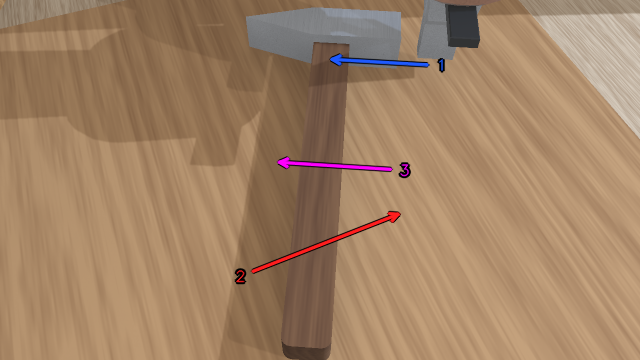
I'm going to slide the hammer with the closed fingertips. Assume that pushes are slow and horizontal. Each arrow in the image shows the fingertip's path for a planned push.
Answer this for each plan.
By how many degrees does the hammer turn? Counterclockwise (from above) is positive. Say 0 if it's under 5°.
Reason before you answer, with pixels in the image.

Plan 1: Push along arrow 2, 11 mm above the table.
Center of mass: [336, 51]
Path: [253, 271] to [398, 214]
Looking along the push, its line passes 115 mm right of the center of mass.
Pushing on the right turns it counterclockwise.
Answer: 28
